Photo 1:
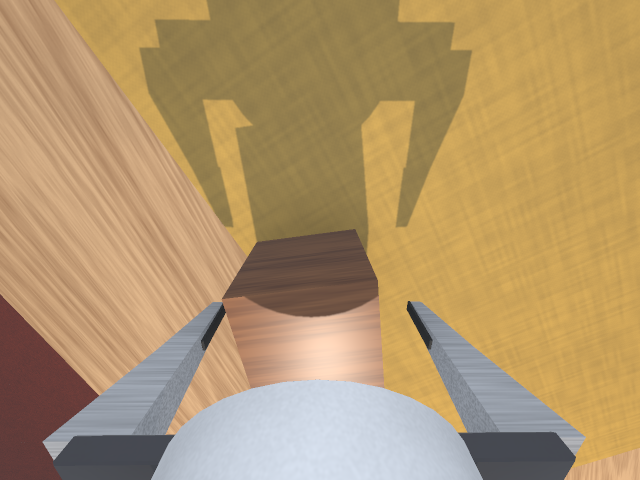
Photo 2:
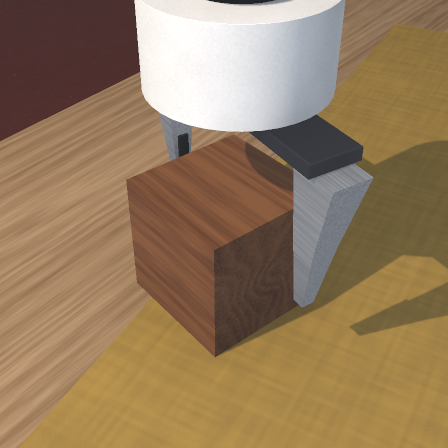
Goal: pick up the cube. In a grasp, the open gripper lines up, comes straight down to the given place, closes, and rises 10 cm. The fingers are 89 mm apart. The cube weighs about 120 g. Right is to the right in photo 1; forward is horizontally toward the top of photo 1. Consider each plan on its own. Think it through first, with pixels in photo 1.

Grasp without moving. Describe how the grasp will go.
Open fingertips: (227, 305) and (406, 305)
Their height above the table: 33 mm
Way in: clear.
The fingers overlap it by 25 mm from their tips.
Width at the pads: 58 mm
Once gripped, the pads press on it about 5° from head-on.
Weight: about 120 g
Center of mass: (311, 307), 4 mm horizontally from the middle of where it's gripped
The pads can hold that.
Answer: It's held firmly, and lifts cleanly.

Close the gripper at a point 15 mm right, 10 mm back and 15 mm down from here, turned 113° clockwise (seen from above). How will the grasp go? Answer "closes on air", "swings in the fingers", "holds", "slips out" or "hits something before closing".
Open fingertips: (313, 359) and (380, 236)
Their height above the table: 17 mm
Way in: clear.
The fingers overlap it by 41 mm from their tips.
They meet a corner or a slope.
That's too steep for friction to hold.
Answer: slips out
